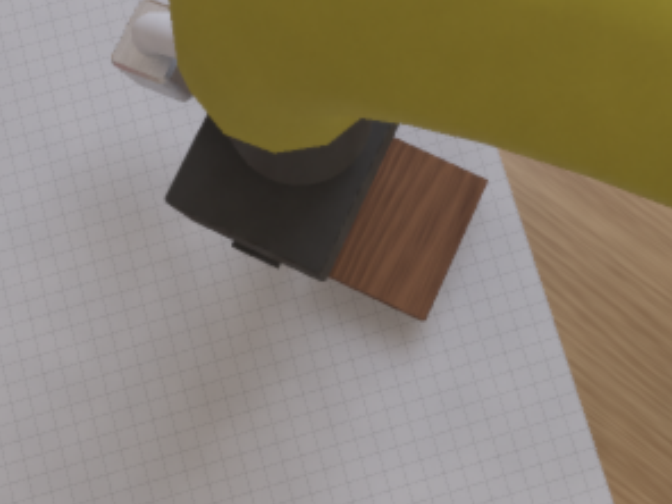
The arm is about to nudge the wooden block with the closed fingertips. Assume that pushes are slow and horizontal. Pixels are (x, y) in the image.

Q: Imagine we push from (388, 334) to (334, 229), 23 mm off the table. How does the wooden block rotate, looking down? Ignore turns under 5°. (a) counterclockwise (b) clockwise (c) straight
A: b
